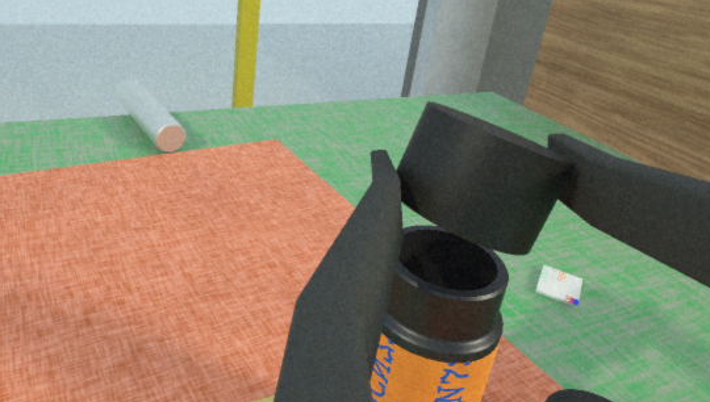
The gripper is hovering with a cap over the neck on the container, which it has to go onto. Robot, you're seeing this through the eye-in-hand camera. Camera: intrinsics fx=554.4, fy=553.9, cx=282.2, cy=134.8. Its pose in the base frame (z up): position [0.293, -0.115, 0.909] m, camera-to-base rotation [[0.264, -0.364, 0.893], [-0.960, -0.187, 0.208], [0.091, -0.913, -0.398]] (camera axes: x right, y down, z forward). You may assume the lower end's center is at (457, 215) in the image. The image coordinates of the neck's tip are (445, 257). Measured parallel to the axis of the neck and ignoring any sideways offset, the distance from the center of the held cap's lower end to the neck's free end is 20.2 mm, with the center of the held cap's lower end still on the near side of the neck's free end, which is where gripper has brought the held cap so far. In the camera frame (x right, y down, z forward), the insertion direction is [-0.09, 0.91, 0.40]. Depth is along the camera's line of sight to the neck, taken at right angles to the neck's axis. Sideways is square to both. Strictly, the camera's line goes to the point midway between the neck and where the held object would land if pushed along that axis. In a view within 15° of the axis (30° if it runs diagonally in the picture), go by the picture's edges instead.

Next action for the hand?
Tilt the cap's upper end 11° left and 15° towards the camera, pivoting on its lower end. Move the cap 7.9 mm away from the camera. Then slide it straight on.

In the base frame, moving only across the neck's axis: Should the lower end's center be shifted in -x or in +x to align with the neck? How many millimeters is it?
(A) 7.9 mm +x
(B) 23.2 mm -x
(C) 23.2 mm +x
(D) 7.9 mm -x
A

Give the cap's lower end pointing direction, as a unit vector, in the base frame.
[-0.23, 0.22, -0.95]

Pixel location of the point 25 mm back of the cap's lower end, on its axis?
(494, 139)

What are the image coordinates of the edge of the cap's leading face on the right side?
(529, 250)

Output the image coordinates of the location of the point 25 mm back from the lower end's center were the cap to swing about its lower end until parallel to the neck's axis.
(476, 138)
